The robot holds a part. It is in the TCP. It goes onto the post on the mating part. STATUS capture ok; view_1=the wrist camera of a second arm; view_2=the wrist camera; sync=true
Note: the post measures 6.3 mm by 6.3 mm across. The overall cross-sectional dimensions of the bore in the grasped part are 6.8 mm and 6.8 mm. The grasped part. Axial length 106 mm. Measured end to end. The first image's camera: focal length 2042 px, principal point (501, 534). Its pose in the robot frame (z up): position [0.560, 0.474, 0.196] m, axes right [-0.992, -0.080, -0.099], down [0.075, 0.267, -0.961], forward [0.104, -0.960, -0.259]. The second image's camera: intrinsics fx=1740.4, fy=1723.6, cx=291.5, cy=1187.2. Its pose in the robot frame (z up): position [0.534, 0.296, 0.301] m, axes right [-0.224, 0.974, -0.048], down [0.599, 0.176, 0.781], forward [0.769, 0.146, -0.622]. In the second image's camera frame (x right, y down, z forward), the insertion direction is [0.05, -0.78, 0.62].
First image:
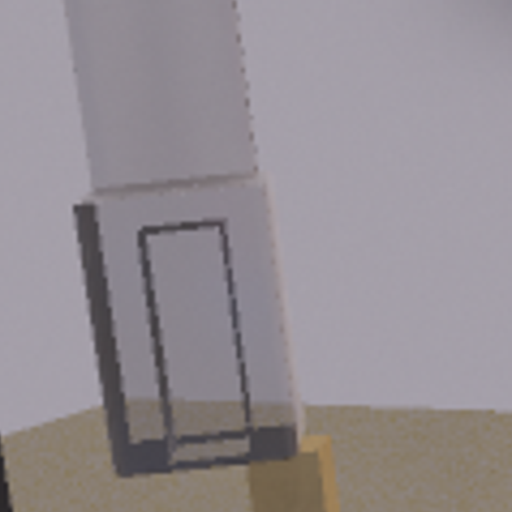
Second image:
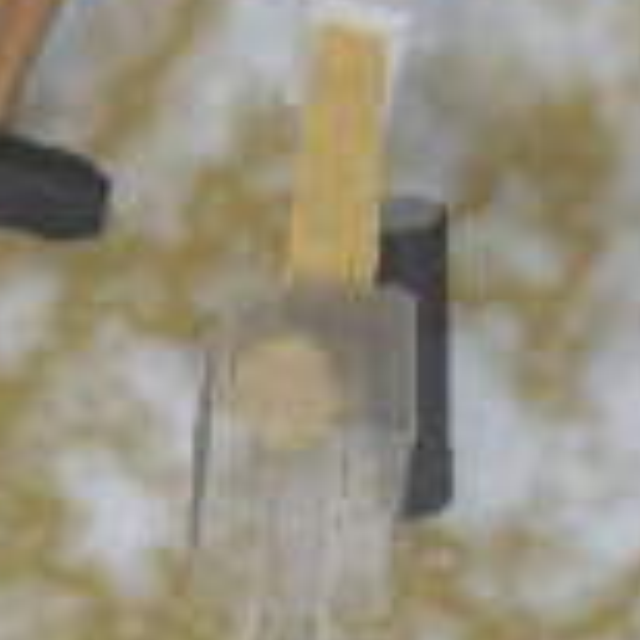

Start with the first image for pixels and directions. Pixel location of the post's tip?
(288, 445)
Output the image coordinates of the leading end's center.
(213, 449)
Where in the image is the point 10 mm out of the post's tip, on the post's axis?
(273, 331)
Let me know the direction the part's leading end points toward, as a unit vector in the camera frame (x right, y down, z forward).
[0.10, 0.96, 0.26]
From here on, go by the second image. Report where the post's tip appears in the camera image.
(328, 292)
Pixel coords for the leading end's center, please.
(308, 373)
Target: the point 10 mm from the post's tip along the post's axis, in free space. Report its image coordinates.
(324, 352)
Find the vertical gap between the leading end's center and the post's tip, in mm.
0.2 mm
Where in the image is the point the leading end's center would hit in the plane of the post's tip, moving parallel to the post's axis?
(308, 372)
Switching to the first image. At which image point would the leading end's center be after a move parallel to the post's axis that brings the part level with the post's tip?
(213, 451)
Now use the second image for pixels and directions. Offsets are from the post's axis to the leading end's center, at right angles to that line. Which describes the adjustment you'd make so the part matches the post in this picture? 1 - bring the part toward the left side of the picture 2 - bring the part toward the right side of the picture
2
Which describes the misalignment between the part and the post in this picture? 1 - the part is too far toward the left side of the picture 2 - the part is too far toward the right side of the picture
1
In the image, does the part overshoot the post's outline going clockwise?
No.
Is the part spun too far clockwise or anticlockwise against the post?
anticlockwise
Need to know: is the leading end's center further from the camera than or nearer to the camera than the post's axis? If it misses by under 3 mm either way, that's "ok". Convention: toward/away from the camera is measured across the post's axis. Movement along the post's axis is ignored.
further
